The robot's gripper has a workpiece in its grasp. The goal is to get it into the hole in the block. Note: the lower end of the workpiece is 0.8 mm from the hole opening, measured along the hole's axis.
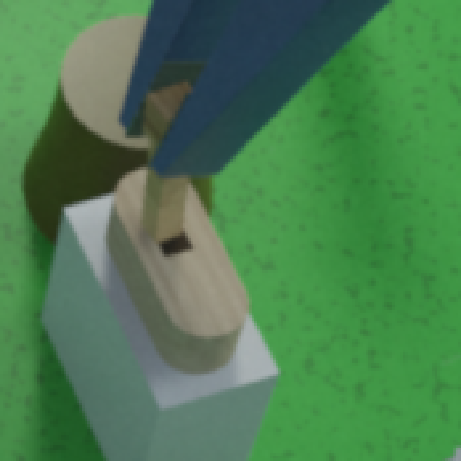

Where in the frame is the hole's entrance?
(172, 240)
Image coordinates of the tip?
(161, 228)
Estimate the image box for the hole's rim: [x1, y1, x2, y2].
[151, 222, 194, 257]
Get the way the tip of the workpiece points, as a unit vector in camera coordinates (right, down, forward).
[0.01, 0.67, 0.75]
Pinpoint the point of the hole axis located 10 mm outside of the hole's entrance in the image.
(179, 217)
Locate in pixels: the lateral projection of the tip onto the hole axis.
(173, 238)
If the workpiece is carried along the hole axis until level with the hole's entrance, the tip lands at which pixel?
(160, 230)
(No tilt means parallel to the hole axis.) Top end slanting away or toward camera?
away
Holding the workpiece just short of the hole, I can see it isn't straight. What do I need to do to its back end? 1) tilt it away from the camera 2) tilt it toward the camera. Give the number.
2
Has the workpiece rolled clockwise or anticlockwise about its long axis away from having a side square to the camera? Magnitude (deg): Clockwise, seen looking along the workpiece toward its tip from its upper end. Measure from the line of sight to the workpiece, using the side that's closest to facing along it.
anticlockwise, 34 degrees
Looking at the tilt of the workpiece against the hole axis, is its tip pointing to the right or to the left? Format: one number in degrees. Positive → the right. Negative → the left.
+5
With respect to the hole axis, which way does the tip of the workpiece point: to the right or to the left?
right
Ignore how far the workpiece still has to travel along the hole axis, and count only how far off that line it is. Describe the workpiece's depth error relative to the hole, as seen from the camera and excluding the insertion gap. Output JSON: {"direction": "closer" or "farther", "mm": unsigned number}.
{"direction": "farther", "mm": 1.8}
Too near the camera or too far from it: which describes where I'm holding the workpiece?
Too far from it.
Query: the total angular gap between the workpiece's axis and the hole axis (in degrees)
10 degrees
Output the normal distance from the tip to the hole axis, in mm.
3.8 mm
